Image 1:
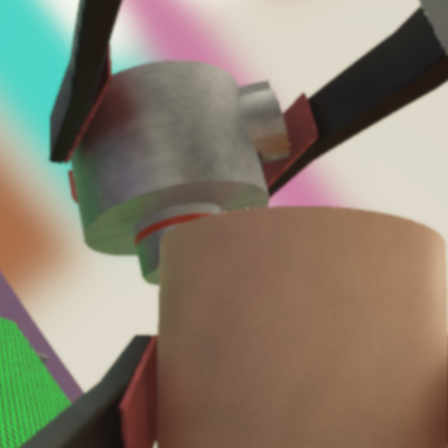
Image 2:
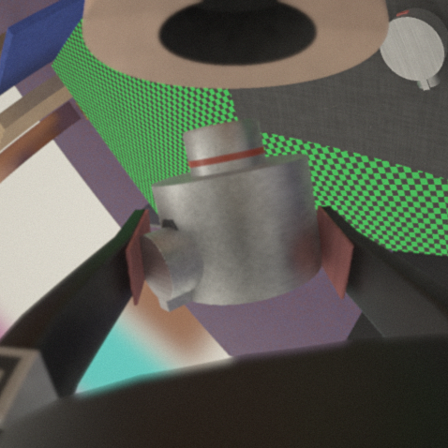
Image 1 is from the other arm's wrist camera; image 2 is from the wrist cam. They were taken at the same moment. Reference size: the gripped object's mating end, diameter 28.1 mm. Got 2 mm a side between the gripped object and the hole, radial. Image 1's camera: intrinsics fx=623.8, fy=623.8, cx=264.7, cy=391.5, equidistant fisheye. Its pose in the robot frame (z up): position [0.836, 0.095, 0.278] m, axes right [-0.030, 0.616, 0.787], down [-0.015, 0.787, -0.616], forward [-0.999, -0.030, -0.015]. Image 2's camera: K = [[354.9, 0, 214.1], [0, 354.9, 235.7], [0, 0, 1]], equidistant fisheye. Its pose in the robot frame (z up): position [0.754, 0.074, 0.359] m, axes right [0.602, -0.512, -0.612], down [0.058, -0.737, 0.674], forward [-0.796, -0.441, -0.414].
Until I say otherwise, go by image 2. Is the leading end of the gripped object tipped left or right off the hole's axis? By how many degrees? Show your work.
Leading end at (220, 125)
50 mm back along its center line: (245, 254)
If it were straight, that would be at (222, 262)
The difference has a component of 23.3 px right
At about 2.66 px/mm, that's 23.3 / 2.66 = 8.8 mm
Its back end leans asin(8.8 / 50) = 10° that way, so its leading end points left
Answer: 10 degrees left
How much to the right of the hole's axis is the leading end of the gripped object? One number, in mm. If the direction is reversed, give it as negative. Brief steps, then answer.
Leading end at (220, 125), hole at (237, 37)
Gap along the axis ≈ 5.2 mm
Pushed straight in, it lands at (219, 111)
Its miss has a component of 18.6 px left
Scale that way ≈ 3.55 px/mm
Offset = 18.6 / 3.55 = 5.2 mm
Answer: -5.2
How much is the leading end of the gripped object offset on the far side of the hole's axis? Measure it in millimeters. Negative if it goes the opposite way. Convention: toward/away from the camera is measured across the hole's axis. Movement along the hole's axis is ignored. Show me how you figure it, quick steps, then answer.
Image 2: leading end at (220, 125), hole at (237, 37)
Image 1: leading end at (188, 271), hole at (309, 246)
Let g be the gap along the axis, d the offset away from image 2's camera, and s the offset to the right in image 2
s ≈ -5.2 mm
In image 2 it looks 31.7 mm out along the axis: 0.89 g + 0.45 d + 0.02 s = 31.7
In image 1 it looks -6.9 mm out along the axis: 0.97 g - 0.18 d + 0.16 s = -6.9
Solving: g = 5.0 mm, d = 60.8 mm
Answer: 60.8
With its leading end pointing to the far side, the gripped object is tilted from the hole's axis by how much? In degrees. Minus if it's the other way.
-10
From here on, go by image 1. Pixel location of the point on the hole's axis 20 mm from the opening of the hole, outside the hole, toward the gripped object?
(308, 161)
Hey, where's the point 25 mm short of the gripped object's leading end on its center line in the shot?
(171, 196)
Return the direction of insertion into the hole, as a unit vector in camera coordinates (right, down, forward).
[-0.01, 1.00, -0.01]
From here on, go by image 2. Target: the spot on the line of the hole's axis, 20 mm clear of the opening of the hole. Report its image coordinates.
(241, 130)
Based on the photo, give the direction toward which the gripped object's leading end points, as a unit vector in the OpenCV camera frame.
[-0.20, -0.95, -0.25]
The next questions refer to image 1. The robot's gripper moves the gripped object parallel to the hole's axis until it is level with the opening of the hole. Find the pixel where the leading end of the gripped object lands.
(188, 287)
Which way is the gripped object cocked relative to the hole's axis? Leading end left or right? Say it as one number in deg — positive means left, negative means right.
-14
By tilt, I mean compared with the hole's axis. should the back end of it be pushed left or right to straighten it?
right
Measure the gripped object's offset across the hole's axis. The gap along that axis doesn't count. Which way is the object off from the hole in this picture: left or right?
left
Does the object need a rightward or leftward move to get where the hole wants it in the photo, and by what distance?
Rightward, 30.3 mm
